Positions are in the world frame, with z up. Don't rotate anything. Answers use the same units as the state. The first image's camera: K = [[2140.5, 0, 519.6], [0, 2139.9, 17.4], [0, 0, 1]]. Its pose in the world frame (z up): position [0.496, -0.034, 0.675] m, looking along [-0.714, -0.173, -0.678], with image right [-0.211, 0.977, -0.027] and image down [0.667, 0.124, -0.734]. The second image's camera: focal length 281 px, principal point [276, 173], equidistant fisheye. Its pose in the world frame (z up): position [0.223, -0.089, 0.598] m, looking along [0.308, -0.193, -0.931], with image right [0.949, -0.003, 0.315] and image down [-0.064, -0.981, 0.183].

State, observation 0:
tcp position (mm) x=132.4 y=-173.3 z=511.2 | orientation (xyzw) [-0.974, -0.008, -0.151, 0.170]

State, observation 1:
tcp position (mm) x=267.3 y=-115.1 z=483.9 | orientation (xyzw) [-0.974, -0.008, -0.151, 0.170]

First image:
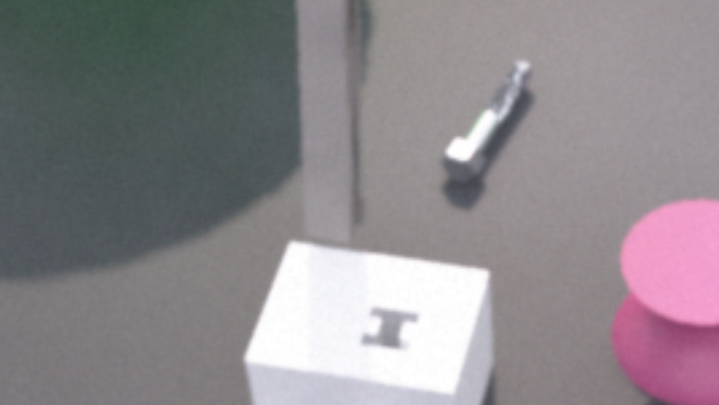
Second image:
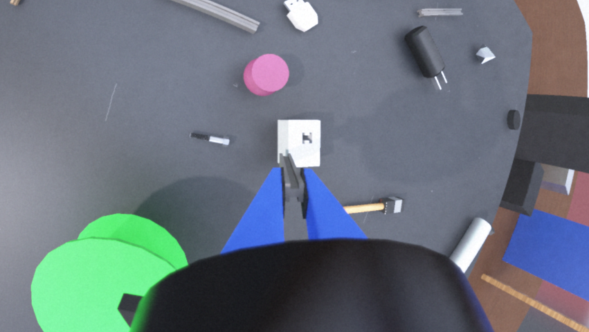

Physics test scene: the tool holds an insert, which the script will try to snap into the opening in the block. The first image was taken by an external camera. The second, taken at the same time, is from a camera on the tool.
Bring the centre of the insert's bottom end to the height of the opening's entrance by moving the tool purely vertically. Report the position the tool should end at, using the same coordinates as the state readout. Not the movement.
x=267.3 y=-115.1 z=482.5
